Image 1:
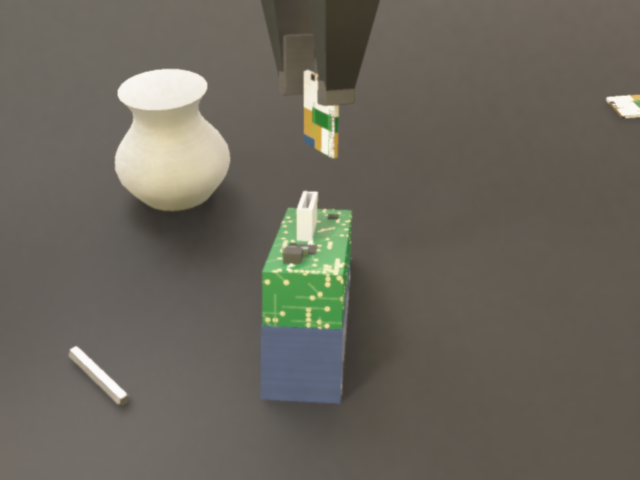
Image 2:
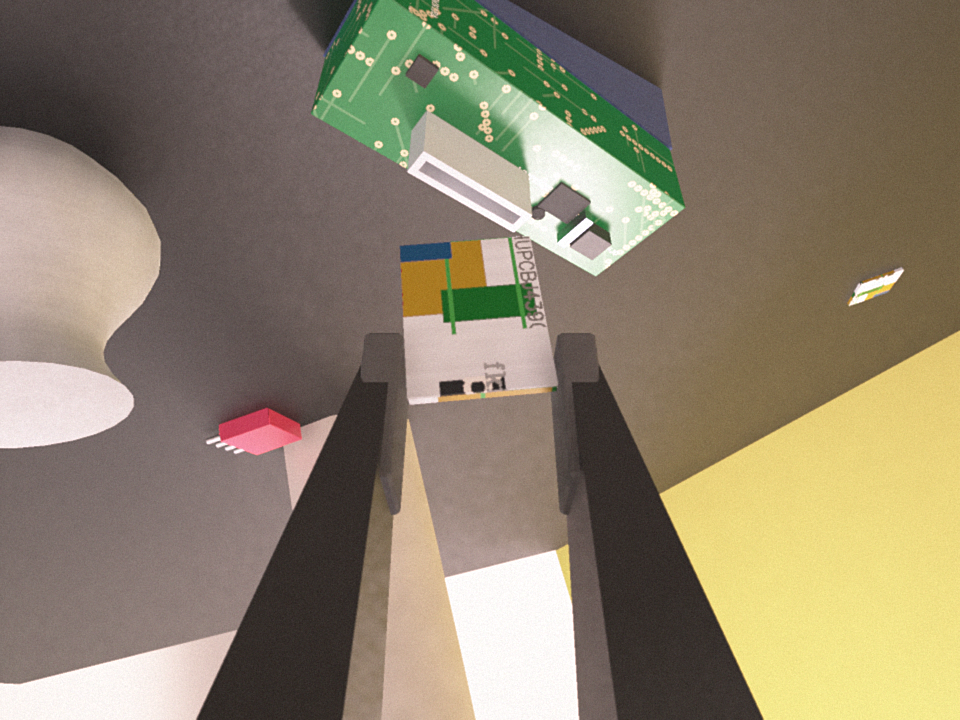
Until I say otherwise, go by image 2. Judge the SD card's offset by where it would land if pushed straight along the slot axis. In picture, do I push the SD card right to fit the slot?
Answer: Yes
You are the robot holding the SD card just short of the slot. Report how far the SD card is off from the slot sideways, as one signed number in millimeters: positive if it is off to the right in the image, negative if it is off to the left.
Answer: -1.2 mm
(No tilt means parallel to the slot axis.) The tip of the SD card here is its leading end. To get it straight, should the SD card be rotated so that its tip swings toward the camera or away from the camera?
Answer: Away from the camera
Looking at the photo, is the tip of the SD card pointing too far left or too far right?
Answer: It's pointing too far left.
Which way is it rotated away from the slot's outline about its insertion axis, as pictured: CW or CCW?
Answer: CCW
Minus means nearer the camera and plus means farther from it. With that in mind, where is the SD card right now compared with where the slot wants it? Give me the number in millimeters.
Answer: -6.7 mm
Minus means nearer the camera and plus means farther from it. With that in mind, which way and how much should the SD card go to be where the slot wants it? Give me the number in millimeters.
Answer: +6.7 mm
